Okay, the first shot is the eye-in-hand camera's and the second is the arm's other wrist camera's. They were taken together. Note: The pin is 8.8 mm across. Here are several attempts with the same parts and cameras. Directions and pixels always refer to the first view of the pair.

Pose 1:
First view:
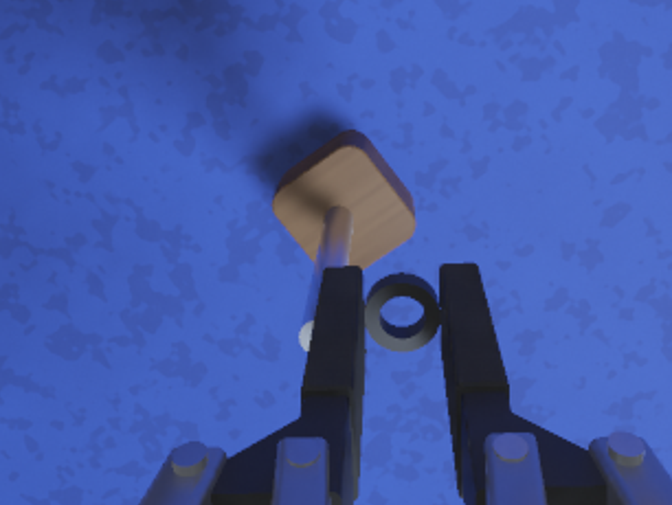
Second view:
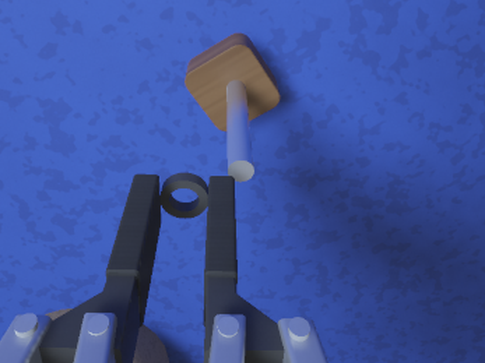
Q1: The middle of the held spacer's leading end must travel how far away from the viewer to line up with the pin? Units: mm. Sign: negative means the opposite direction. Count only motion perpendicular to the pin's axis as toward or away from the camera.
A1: +10
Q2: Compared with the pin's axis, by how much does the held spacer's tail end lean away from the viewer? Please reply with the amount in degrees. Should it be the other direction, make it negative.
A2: 0
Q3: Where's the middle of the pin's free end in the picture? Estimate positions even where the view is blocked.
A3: [319, 337]
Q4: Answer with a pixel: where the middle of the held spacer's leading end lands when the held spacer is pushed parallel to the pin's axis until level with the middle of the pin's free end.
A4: [401, 303]

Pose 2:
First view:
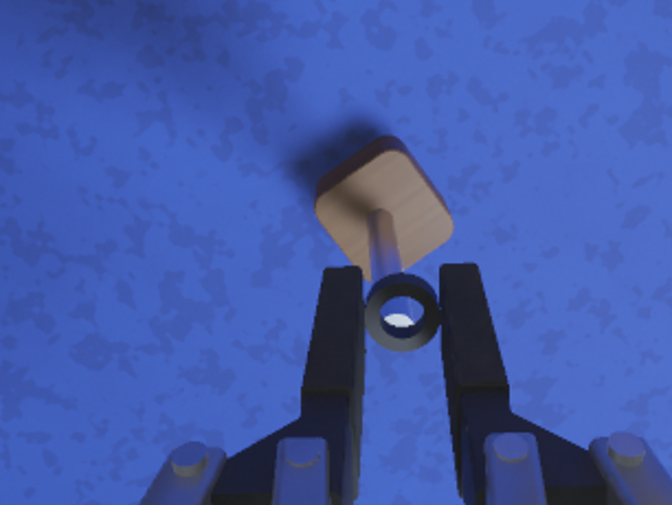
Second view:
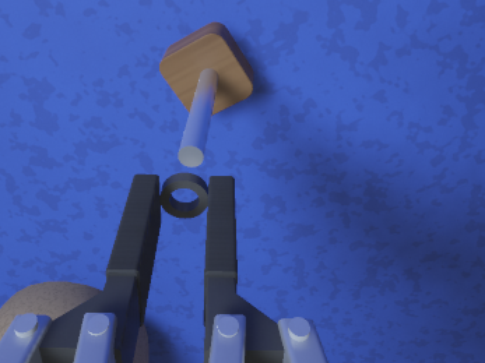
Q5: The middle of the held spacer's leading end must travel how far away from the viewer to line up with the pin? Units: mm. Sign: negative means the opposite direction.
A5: +10
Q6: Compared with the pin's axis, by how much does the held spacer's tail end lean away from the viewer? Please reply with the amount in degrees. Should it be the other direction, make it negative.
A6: +1
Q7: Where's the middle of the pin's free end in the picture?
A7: [396, 332]
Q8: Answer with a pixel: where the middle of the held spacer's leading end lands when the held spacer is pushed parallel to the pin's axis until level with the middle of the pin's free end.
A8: [399, 291]
